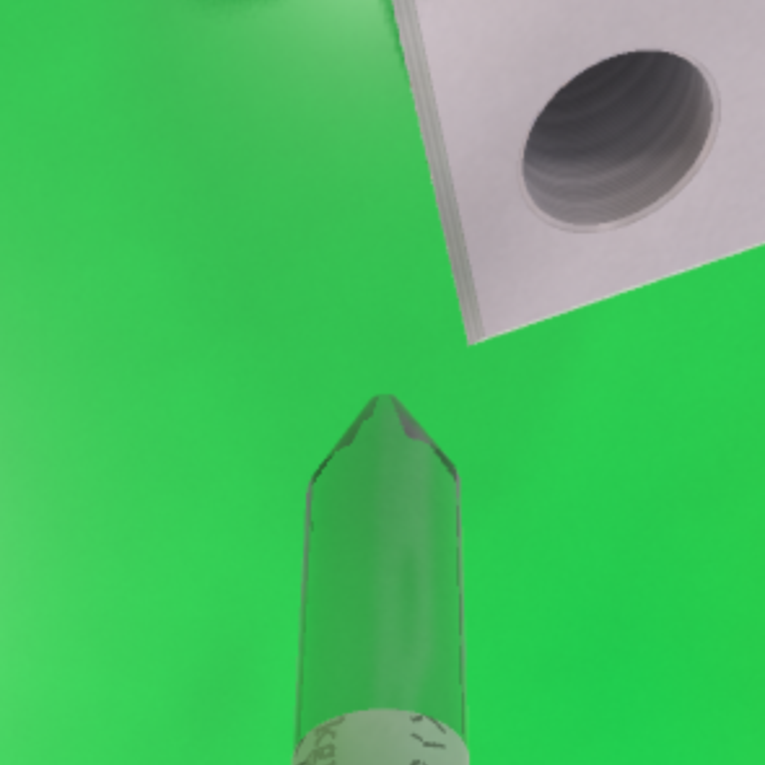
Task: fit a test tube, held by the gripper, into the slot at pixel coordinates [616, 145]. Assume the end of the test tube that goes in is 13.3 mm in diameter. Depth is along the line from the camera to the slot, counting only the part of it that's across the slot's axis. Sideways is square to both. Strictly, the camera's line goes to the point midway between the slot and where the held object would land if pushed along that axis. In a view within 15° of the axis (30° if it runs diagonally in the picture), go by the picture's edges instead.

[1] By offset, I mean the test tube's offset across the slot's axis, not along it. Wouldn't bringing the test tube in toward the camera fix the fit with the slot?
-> Yes
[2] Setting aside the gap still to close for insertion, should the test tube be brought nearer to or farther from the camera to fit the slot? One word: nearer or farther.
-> nearer
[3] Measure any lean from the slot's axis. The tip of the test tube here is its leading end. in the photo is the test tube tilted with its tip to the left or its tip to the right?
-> right
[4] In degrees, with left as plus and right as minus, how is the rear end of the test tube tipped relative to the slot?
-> +6°
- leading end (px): [383, 408]
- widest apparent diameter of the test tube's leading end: 37 px
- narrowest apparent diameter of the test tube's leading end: 29 px
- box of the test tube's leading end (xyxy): [365, 393, 401, 423]
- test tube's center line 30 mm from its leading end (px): [380, 647]
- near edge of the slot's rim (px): [604, 63]
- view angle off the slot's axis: 34°
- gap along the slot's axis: 1.8 mm
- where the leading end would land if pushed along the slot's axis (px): [381, 396]
